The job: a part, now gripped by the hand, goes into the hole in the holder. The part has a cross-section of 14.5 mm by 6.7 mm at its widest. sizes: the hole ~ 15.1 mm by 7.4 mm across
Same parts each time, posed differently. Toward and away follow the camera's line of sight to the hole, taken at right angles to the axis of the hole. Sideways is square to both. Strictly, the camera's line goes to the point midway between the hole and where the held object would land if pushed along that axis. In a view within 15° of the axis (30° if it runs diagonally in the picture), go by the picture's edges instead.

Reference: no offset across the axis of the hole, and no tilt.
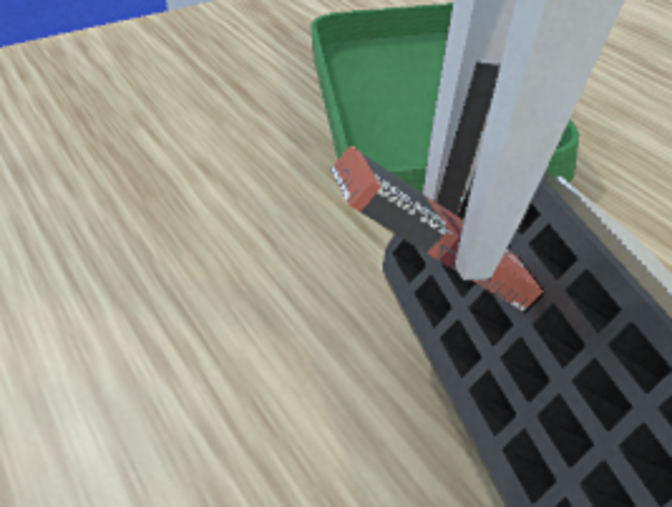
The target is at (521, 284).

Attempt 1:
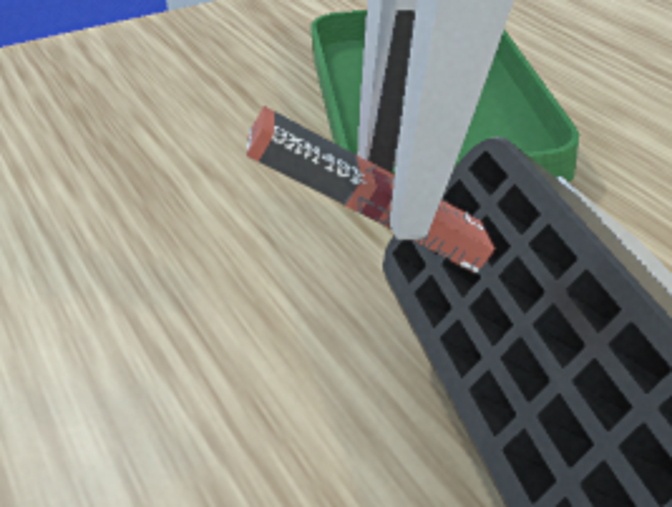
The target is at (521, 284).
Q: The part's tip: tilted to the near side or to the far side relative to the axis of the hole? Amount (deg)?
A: 17 degrees to the near side

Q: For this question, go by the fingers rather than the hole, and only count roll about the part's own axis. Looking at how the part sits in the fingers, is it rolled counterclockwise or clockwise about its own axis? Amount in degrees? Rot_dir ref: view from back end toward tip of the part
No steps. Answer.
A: 1 degree counterclockwise

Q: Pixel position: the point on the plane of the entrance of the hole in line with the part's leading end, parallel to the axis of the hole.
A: (526, 277)

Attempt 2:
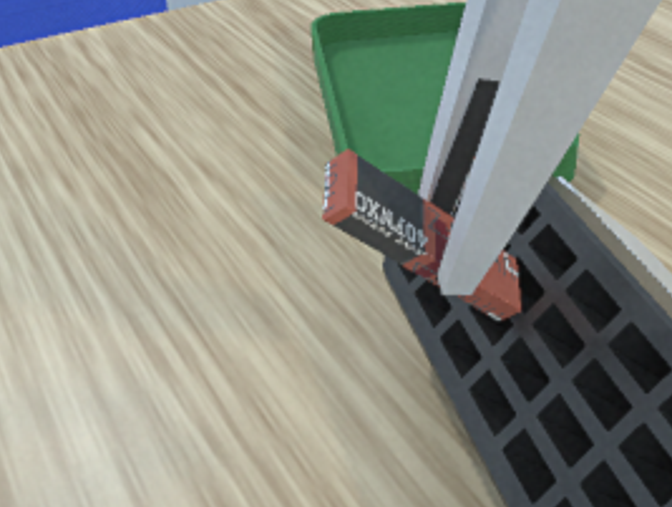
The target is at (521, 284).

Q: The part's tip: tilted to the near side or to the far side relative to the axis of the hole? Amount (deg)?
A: 0 degrees

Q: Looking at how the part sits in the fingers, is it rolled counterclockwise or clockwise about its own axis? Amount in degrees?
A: 16 degrees clockwise

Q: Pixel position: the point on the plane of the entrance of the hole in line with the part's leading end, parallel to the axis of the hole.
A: (512, 292)

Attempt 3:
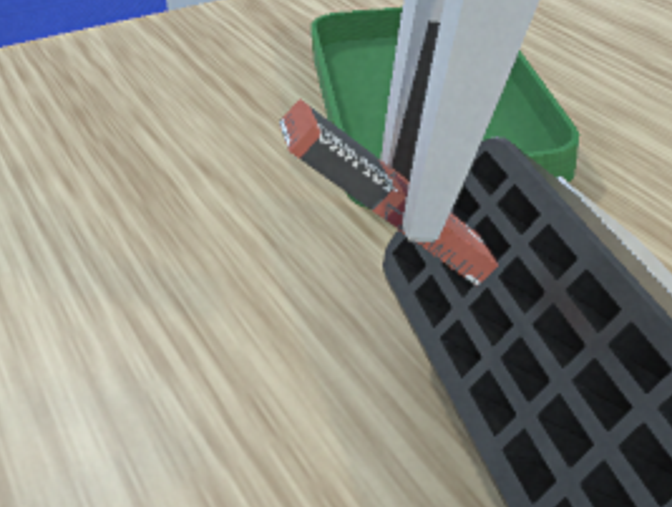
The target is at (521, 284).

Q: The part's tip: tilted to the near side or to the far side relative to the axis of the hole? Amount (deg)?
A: 5 degrees to the near side

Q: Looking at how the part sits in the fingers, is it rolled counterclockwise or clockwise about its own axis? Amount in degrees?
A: 0 degrees

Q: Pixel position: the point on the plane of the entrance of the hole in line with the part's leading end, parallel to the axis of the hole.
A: (510, 280)

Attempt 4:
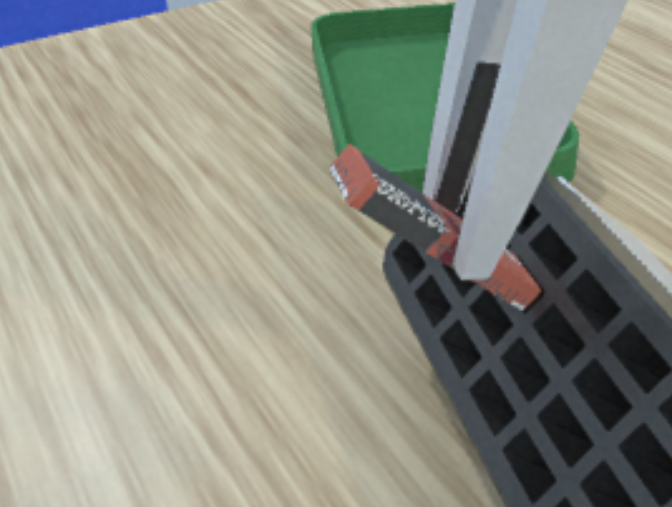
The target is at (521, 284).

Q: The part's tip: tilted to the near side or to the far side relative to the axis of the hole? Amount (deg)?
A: 0 degrees

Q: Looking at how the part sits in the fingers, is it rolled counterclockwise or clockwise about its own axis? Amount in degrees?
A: 2 degrees counterclockwise

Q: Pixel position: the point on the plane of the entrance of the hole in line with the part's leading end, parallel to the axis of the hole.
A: (521, 284)

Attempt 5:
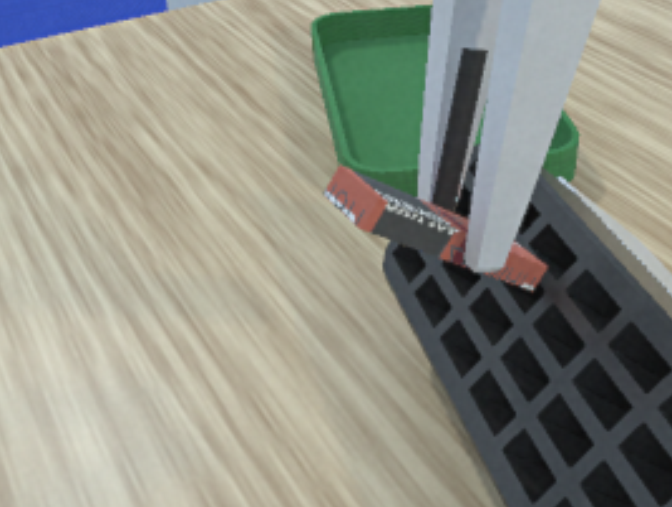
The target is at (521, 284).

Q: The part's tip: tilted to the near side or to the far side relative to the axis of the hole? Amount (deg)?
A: 8 degrees to the far side

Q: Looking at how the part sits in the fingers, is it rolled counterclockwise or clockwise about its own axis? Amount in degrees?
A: 1 degree clockwise

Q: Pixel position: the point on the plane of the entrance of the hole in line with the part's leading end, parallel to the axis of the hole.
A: (532, 271)
